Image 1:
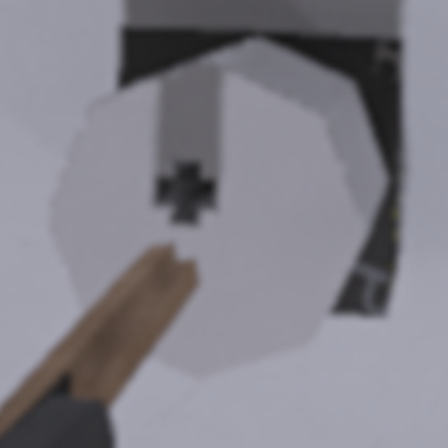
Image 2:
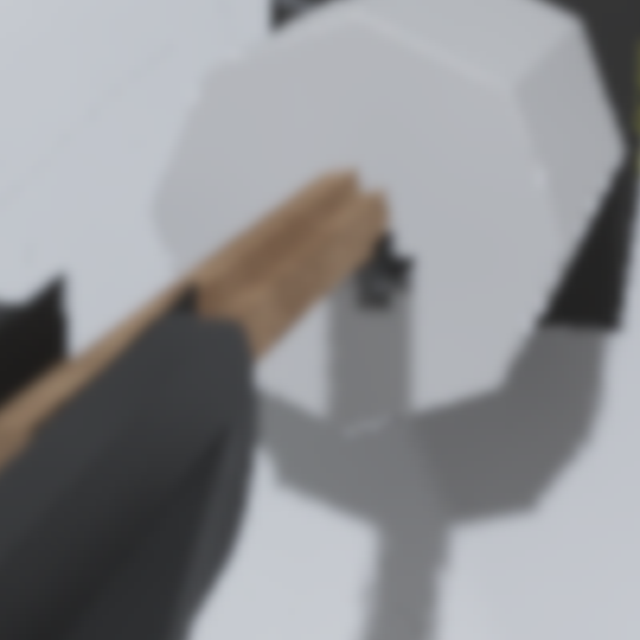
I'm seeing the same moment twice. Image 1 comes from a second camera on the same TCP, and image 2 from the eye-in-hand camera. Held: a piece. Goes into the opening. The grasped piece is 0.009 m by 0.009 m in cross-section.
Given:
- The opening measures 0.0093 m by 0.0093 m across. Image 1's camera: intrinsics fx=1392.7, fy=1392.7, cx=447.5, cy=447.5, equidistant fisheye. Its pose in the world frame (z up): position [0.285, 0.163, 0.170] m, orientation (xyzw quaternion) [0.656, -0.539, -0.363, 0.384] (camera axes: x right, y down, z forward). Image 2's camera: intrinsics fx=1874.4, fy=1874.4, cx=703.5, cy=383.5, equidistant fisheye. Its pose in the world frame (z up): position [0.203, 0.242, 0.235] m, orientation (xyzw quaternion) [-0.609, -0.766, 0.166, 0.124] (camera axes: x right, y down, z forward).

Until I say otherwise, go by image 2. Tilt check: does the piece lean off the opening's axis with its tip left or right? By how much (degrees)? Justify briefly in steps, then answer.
Tip at (347, 211)
30 mm back along its center line: (265, 282)
If it were straight, that would be at (259, 296)
The difference has a component of 6.7 px right
At about 10.61 px/mm, that's 6.7 / 10.61 = 0.6 mm
Its back end leans asin(0.6 / 30) = 1° that way, so its tip points left
Final answer: 1° left
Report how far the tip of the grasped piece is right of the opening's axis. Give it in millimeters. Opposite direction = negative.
0.8
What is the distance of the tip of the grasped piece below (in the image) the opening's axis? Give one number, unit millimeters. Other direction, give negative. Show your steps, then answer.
Tip at (347, 211), opening at (372, 271)
Gap along the axis ≈ 11.2 mm
Pushed straight in, it lands at (374, 186)
Its miss has a component of 84.9 px up in the image
Scale that way ≈ 8.79 px/mm
Offset = 84.9 / 8.79 = 9.7 mm
Final answer: -9.7
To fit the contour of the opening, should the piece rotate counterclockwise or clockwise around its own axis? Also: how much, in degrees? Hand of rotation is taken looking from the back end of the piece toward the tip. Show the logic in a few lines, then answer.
Across its tip, its midline runs from (340, 169) to (355, 253)
Matched to the opening, that would run from (349, 169) to (346, 253)
So it's rolled about 12° counterclockwise
Final answer: 12° clockwise
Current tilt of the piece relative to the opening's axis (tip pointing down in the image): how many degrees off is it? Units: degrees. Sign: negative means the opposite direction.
3
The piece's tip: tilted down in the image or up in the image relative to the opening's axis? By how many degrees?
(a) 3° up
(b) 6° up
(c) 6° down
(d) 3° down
d
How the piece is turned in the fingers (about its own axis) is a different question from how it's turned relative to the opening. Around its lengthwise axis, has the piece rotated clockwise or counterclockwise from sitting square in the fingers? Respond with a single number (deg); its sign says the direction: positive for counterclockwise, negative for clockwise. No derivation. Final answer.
12
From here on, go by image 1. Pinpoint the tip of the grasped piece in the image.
(167, 275)
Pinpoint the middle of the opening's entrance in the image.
(185, 192)
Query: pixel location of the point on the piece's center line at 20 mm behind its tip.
(131, 318)
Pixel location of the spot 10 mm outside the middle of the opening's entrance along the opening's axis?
(171, 205)
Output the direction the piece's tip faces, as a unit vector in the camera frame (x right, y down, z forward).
[0.04, -0.39, 0.92]
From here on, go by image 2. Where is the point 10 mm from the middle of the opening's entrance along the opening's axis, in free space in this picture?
(348, 297)
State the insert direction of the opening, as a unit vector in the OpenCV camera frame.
[0.09, -0.33, 0.94]
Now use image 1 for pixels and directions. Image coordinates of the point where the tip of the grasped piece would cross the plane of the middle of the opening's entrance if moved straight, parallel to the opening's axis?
(183, 258)
